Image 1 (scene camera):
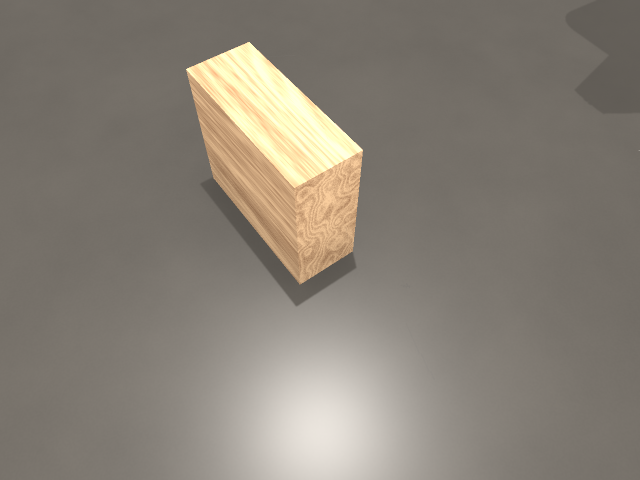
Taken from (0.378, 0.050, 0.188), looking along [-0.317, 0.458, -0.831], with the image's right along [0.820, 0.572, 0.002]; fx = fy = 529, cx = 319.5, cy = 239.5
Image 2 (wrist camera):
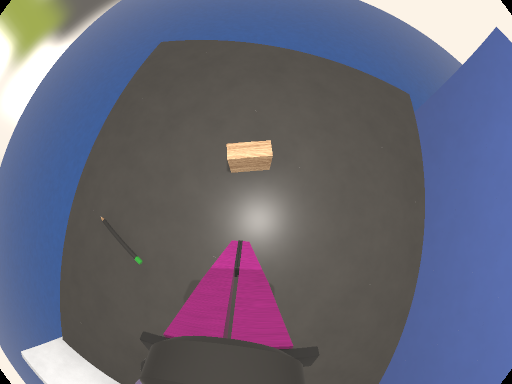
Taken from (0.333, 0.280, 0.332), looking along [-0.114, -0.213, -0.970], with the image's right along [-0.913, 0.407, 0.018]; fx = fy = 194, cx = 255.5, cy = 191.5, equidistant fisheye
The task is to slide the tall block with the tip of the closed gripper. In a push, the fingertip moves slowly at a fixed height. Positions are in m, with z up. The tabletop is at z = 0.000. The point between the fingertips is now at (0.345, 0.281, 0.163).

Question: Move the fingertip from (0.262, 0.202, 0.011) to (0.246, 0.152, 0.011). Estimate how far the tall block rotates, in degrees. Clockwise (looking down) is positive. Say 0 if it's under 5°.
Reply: -37
